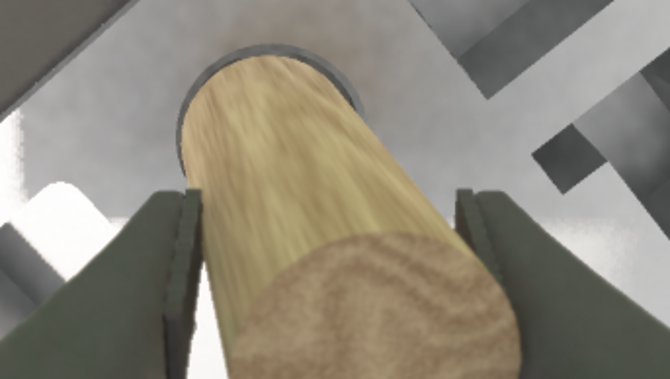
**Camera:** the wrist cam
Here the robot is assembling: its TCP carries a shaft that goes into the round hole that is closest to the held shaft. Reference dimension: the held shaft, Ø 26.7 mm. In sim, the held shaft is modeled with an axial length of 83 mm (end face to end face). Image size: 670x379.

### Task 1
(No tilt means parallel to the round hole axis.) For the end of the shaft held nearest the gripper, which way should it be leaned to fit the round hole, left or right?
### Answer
left
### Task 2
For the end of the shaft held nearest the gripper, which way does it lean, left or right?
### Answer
right
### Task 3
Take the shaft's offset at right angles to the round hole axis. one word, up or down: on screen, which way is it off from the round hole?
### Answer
up
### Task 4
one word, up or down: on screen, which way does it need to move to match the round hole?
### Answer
down
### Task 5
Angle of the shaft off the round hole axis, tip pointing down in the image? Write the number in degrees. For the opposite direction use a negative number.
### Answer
0
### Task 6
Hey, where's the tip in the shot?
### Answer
(267, 141)
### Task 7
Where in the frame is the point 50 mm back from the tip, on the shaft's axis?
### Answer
(318, 249)
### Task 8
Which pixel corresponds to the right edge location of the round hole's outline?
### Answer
(361, 140)
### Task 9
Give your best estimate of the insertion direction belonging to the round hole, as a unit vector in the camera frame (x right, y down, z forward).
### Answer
[0.00, -0.33, 0.94]
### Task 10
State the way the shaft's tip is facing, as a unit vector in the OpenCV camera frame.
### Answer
[-0.14, -0.34, 0.93]
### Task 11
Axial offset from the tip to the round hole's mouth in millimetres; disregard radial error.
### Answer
Can't tell exactly when looking along the axis: roughly 0 to 11 mm. A side view would help.
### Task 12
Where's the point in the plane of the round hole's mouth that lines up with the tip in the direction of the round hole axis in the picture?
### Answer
(267, 136)
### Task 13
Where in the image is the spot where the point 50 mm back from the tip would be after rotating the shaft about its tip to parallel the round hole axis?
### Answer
(259, 248)
